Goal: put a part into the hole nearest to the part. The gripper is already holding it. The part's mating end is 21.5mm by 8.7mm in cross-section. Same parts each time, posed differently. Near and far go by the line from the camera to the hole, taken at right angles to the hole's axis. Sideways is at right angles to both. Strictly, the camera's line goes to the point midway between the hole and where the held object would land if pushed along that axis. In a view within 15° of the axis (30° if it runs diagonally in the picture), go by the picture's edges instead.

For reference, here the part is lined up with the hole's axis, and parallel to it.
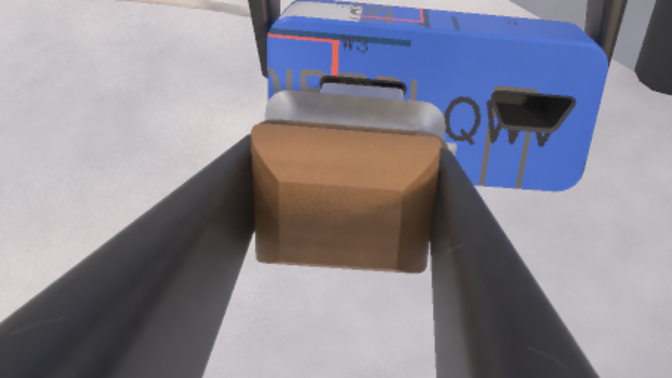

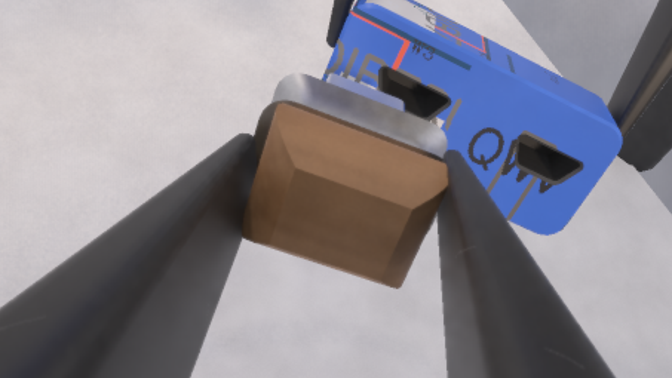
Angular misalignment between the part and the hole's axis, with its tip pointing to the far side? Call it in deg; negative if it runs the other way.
3
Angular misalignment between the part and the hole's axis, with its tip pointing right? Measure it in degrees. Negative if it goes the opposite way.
-3
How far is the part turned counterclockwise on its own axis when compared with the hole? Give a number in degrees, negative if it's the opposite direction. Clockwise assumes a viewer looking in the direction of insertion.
4
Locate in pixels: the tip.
(362, 100)
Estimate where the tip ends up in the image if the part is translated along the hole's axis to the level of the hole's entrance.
(369, 78)
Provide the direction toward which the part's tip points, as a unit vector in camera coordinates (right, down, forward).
[-0.01, -0.51, 0.86]

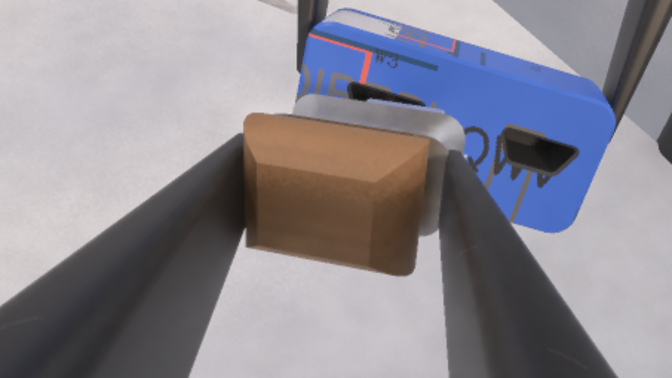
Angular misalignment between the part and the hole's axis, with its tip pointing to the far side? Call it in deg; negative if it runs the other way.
0
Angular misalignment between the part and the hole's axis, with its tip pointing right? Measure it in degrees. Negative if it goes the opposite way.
8
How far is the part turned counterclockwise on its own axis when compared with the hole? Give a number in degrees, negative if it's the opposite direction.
10
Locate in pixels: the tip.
(405, 118)
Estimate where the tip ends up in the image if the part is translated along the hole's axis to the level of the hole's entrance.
(409, 105)
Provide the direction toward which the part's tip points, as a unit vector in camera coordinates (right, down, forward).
[0.21, -0.41, 0.89]

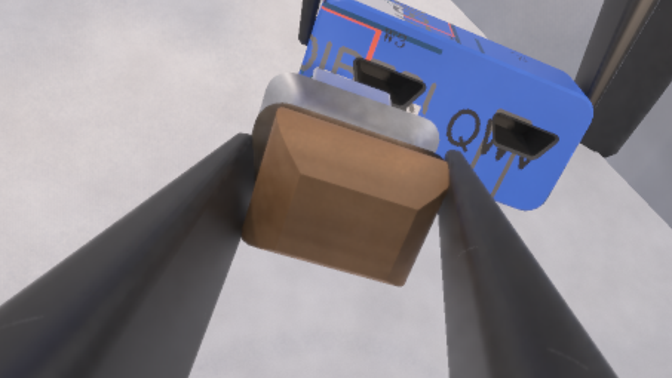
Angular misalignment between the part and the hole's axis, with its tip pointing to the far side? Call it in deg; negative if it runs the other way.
-1
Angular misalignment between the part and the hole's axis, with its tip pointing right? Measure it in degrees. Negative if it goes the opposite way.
-2
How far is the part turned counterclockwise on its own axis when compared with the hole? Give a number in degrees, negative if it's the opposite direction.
1
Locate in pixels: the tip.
(348, 94)
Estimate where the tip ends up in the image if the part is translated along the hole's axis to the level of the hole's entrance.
(352, 68)
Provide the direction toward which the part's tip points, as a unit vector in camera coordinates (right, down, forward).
[-0.08, -0.53, 0.84]

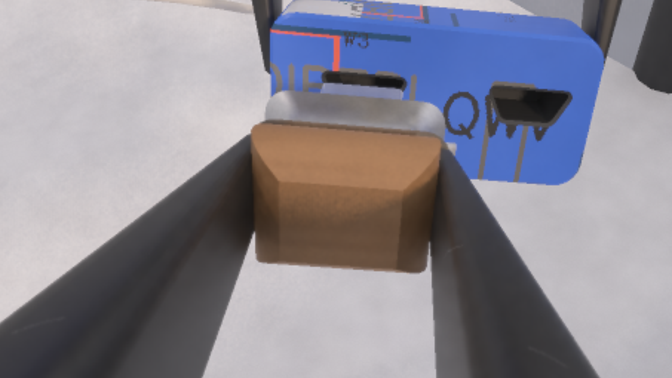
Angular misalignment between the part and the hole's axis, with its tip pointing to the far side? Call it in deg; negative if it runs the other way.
0
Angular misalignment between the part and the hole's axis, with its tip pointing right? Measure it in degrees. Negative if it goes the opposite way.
0
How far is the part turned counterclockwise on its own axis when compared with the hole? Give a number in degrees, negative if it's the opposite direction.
0
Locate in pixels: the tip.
(362, 100)
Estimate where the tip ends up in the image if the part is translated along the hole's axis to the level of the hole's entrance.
(363, 93)
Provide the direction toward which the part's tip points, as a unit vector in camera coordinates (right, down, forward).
[-0.01, -0.51, 0.86]

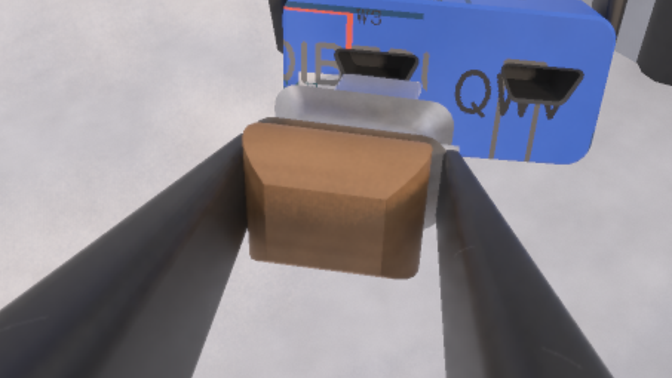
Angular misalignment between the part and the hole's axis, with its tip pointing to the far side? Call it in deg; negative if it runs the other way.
-3
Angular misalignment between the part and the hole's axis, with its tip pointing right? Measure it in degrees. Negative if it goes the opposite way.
6
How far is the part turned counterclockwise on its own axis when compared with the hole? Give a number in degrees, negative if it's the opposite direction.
0
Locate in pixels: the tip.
(382, 92)
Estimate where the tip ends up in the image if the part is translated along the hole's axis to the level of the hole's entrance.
(383, 81)
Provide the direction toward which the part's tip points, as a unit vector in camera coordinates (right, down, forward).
[0.10, -0.54, 0.83]
